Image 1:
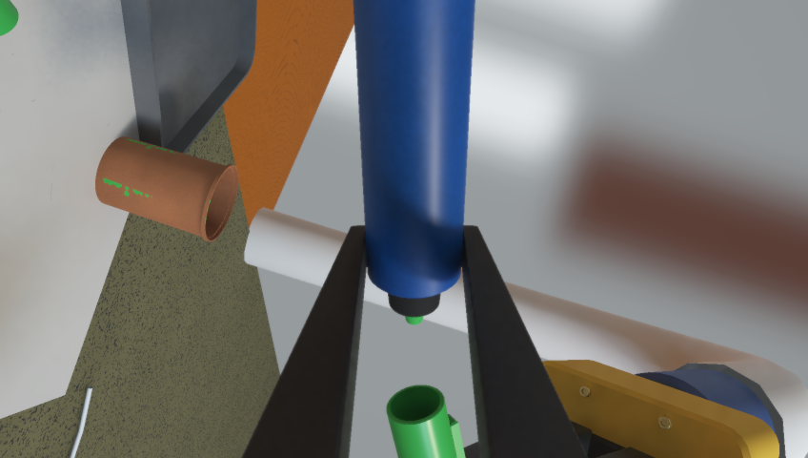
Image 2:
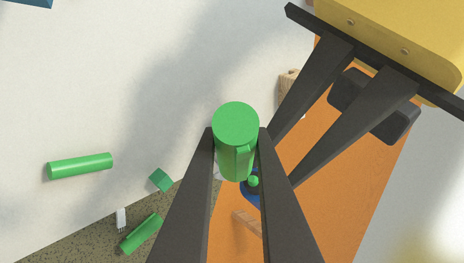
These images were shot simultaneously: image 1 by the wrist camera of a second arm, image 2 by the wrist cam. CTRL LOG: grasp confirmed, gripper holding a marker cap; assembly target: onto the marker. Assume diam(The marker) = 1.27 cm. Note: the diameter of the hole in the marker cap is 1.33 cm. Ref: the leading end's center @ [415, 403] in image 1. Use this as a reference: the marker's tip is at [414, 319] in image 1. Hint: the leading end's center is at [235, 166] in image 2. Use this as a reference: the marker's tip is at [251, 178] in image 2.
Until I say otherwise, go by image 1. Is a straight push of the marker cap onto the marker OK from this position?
No. Tilt the marker cap's tail end 11 degrees left and 10 degrees away from the camera, pivoting on its leading end. Move the marker cap 2 mm toward the camera. Then guide it straight on.
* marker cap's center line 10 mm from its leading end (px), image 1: [422, 433]
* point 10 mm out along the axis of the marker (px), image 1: [414, 351]
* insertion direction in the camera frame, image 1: [-0.01, -0.85, -0.53]
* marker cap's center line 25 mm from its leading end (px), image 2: [235, 148]
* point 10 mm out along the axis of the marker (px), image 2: [247, 173]
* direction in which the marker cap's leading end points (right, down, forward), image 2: [0.01, 0.36, 0.93]
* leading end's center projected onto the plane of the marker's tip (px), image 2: [249, 181]
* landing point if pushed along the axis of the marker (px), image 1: [415, 314]
